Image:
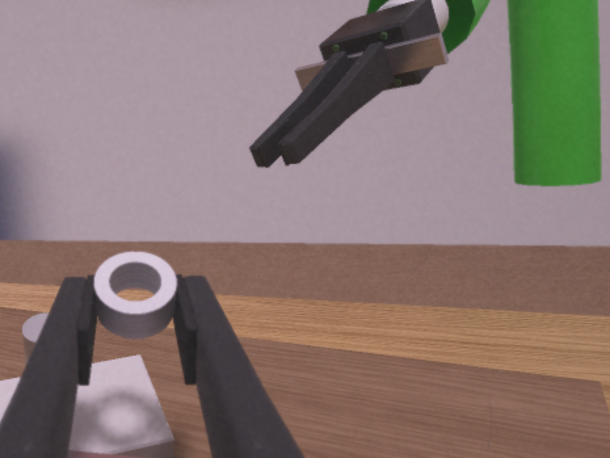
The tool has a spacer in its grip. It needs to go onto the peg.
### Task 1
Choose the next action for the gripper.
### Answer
Swing the spacer's tail end 12 degrees farther from the camera, pivoting on its leading end. Shift the spacer 25.2 mm left and 6.2 mm farther from the camera. Then guide it straight on.
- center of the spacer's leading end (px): (135, 307)
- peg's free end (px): (45, 327)
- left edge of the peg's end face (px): (22, 328)
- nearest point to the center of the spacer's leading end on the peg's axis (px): (42, 298)
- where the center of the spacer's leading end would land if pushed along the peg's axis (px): (135, 336)
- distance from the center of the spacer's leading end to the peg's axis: 26.0 mm
